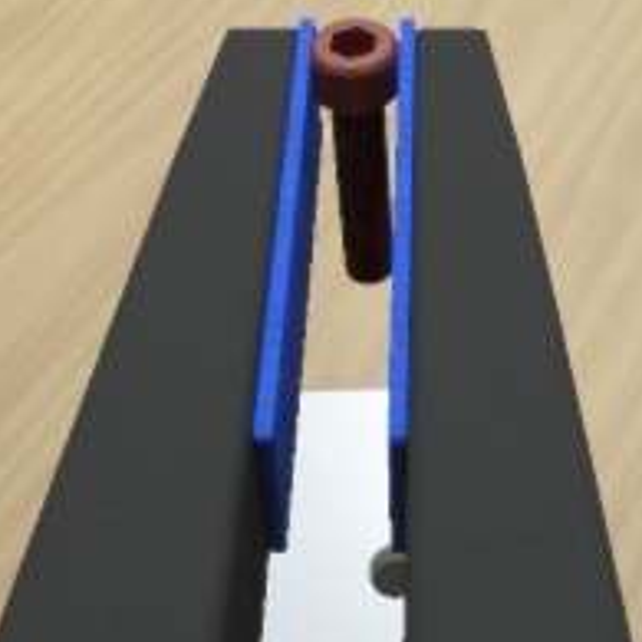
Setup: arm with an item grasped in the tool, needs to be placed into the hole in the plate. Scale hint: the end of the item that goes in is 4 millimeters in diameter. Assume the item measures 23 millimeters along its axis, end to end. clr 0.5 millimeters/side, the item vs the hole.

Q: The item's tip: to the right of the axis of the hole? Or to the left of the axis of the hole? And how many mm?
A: 0.3 mm right
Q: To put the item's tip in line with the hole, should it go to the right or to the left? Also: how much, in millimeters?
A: 0.3 mm left
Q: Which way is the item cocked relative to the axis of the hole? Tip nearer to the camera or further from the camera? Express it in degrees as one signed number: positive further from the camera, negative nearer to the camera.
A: -4
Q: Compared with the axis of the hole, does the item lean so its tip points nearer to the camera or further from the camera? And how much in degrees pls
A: 4° nearer
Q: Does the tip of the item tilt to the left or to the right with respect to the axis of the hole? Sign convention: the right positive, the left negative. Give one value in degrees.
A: -1
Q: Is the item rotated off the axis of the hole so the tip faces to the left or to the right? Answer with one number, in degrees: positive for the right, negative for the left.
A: -1
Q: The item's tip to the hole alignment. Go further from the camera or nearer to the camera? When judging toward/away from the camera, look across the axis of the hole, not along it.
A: nearer
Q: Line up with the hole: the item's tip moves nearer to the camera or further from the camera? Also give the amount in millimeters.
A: 2.0 mm nearer
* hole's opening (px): x=395, y=570
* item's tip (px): x=369, y=266
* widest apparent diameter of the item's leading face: 51 px
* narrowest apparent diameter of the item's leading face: 39 px
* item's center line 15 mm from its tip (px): x=359, y=123
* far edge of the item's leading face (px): x=367, y=247
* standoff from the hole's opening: 43.5 mm
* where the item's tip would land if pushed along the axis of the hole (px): x=396, y=549
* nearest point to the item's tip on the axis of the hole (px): x=368, y=288
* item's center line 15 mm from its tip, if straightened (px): x=357, y=133
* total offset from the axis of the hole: 2.1 mm
